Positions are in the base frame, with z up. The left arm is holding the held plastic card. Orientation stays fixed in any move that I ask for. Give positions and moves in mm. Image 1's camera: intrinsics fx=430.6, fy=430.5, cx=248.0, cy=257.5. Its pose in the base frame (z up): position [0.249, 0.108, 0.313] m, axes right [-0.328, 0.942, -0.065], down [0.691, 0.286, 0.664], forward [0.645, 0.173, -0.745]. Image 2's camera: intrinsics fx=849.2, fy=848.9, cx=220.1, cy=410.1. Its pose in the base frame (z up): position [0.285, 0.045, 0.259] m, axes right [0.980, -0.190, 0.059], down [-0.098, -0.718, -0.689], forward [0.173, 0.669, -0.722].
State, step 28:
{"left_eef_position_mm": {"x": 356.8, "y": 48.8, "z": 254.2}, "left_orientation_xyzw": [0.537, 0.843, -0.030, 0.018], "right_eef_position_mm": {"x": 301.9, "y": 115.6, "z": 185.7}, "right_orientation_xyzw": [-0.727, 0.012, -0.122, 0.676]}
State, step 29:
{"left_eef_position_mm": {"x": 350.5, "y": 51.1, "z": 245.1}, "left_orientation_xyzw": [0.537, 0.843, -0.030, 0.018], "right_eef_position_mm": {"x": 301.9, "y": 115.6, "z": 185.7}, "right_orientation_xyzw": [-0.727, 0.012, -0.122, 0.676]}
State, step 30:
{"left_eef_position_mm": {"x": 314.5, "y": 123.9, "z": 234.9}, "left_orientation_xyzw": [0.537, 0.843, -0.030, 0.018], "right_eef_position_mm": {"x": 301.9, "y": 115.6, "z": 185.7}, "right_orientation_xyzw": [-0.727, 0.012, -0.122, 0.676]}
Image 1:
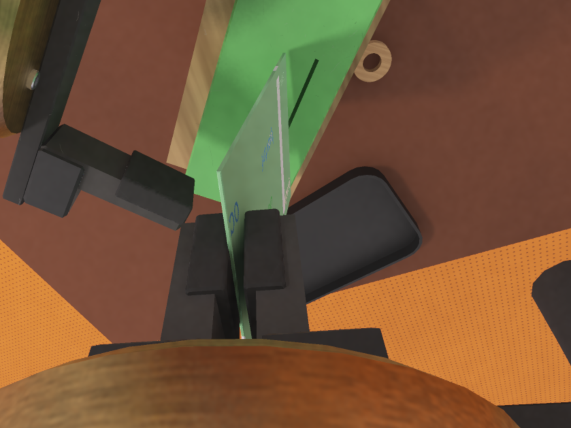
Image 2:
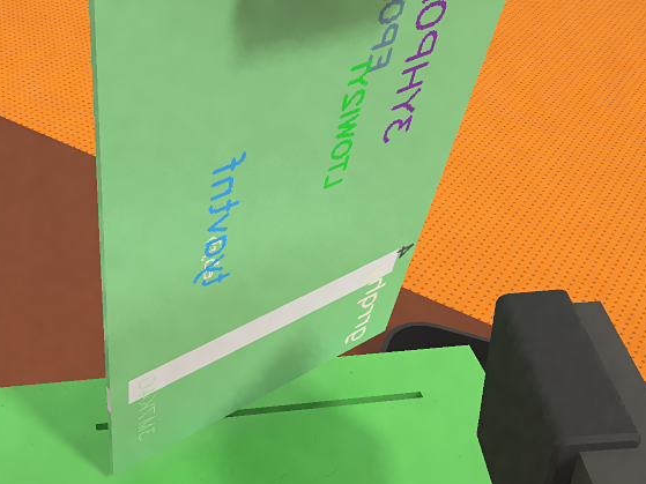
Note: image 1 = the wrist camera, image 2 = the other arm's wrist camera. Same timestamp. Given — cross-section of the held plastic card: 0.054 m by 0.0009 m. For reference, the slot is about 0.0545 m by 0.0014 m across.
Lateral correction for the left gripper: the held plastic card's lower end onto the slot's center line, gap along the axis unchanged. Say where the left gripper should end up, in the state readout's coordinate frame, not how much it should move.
{"x": 315.9, "y": 123.9, "z": 234.9}
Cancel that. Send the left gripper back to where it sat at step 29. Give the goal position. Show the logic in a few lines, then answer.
Now at {"x": 314.5, "y": 123.9, "z": 234.9}
Move by {"x": 36.0, "y": -72.8, "z": 10.2}
x: 314.5 + 36.0 = 350.5
y: 123.9 - 72.8 = 51.1
z: 234.9 + 10.2 = 245.1
So: {"x": 350.5, "y": 51.1, "z": 245.1}
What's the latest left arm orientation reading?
[0.537, 0.843, -0.030, 0.018]
